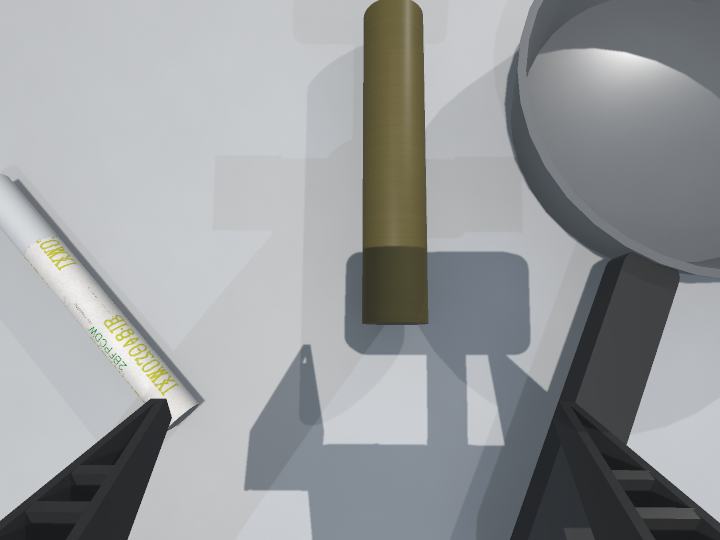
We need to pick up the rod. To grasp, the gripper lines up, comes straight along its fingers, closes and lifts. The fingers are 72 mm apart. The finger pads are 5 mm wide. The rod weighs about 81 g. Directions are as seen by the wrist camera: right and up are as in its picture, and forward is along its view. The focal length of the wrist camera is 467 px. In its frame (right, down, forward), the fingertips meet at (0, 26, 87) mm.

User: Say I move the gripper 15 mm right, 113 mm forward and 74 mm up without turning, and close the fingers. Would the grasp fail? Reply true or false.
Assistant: true

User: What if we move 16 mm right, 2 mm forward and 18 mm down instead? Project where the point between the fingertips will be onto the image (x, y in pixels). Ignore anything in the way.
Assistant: (448, 500)

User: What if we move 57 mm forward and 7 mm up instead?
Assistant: (361, 330)

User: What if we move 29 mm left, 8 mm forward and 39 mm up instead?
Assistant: (220, 204)
